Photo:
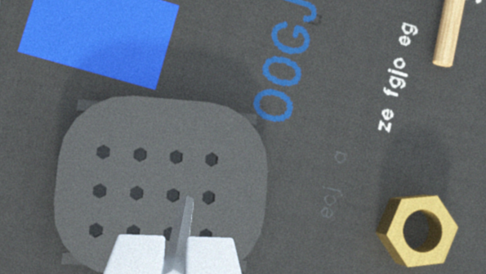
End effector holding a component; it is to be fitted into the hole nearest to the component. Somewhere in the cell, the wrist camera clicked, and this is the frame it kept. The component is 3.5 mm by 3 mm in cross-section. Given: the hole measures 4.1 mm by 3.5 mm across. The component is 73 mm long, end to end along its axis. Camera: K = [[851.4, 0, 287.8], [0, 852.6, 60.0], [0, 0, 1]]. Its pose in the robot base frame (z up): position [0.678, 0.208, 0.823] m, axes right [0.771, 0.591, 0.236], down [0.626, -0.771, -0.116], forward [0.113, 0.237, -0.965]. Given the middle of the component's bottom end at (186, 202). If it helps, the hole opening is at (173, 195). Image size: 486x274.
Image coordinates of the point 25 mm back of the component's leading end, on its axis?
(183, 221)

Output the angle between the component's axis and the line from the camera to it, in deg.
8

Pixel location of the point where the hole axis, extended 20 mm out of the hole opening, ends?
(181, 198)

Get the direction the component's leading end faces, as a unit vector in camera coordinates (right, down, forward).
[-0.09, 0.02, 1.00]

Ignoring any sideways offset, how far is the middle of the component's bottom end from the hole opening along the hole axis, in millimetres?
Hard to tell from nearly end-on: about 35 to 60 mm. A side view would help.

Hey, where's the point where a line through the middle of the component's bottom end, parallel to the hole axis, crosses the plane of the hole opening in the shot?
(164, 194)

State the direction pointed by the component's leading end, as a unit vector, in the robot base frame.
[0.06, 0.16, -0.99]

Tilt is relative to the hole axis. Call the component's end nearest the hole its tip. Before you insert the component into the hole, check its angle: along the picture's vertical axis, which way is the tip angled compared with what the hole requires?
Up

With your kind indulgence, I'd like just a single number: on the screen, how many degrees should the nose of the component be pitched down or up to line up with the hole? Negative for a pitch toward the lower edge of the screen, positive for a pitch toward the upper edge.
-5°

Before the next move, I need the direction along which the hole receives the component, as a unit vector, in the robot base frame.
[0.00, 0.00, -1.00]

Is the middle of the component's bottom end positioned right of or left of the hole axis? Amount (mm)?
2 mm left

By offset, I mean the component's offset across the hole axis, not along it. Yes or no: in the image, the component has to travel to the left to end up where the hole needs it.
No

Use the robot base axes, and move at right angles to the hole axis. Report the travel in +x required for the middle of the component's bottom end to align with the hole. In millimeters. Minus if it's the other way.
2

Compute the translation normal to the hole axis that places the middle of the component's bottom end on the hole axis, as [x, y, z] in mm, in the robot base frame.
[2.0, 1.2, 0.0]

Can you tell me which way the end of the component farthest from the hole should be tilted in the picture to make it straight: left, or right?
Right

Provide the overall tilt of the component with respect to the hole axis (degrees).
10
